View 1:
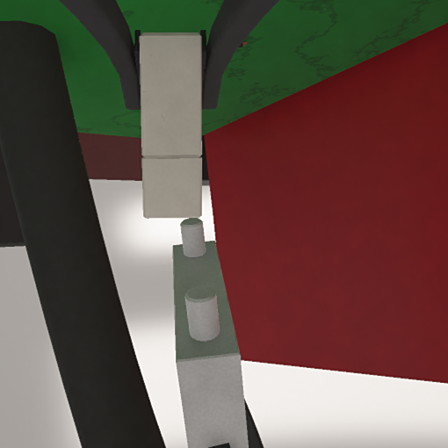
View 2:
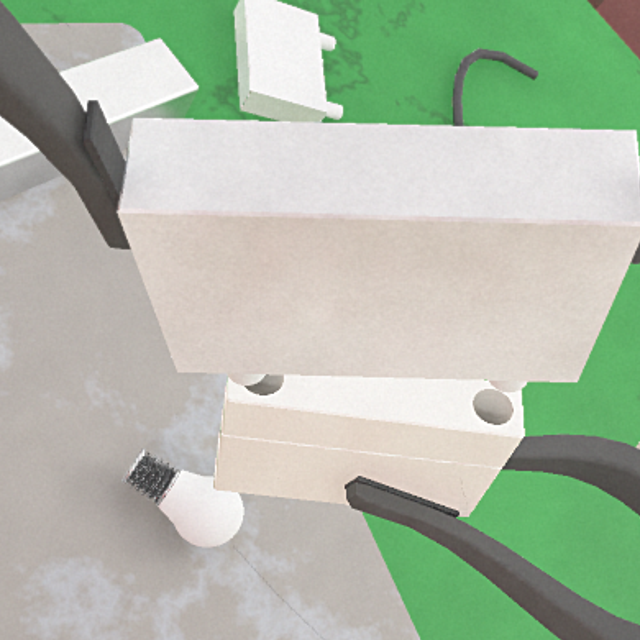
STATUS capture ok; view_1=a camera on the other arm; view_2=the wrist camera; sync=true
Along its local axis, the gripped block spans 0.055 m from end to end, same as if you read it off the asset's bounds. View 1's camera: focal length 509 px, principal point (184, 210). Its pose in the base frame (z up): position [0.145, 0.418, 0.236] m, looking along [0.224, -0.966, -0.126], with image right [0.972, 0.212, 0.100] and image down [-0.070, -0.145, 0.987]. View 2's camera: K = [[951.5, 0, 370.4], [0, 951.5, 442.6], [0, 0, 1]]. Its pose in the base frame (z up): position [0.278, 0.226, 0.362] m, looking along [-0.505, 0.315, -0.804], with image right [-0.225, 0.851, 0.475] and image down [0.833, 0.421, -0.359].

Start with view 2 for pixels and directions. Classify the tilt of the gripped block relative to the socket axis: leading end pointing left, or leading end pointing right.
right
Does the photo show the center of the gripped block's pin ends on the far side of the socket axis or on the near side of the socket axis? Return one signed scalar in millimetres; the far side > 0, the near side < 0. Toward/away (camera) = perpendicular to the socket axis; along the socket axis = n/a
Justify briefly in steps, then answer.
View 2: leading end at (377, 371), socket at (380, 391)
View 1: leading end at (195, 251), socket at (172, 199)
Let g be the gap along the axis, d the offset away from view 2's camera, and s the offset to the right in view 2
s ≈ -1.9 mm
In view 2 it looks 3.1 mm out along the axis: 0.58 g + 0.82 d + 0.01 s = 3.1
In view 1 it looks 15.0 mm out along the axis: 0.99 g + 0.04 d + 0.13 s = 15.0
Solving: g = 15.7 mm, d = -7.3 mm
Final answer: -7.3
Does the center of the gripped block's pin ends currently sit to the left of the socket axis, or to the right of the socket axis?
left
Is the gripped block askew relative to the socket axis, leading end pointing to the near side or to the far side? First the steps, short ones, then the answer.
Leading end at (377, 371)
50 mm back along its center line: (382, 192)
If it were straight, that would be at (455, 168)
The difference has a component of 42.5 px to the near side
At about 5.24 px/mm, that's 42.5 / 5.24 = 8.1 mm
Its rear end leans asin(8.1 / 50) = 9° that way, so its leading end points to the far side
Final answer: far side
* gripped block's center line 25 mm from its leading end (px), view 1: (203, 325)
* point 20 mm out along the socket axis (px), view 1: (173, 270)
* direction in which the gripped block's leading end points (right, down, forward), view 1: [-0.11, -0.93, -0.35]
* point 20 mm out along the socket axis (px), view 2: (403, 332)
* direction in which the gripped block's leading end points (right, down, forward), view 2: [-0.01, 0.40, 0.91]
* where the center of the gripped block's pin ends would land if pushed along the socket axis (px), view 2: (360, 416)
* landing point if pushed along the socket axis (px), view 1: (194, 197)
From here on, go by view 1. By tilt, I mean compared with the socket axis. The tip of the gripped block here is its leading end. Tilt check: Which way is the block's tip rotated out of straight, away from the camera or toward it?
The tip is rotated 11° toward the camera.
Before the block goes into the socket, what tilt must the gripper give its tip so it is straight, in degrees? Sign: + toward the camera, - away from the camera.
-11°
